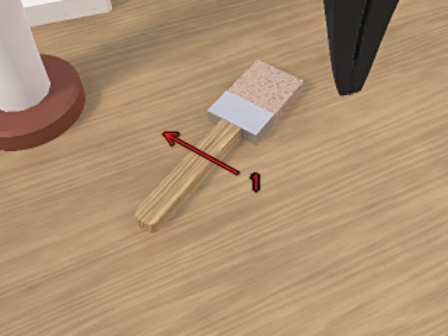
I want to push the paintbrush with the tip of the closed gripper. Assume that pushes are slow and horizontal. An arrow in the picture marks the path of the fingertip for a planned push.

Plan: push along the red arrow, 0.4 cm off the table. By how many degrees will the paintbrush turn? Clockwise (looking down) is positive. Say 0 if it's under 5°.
36
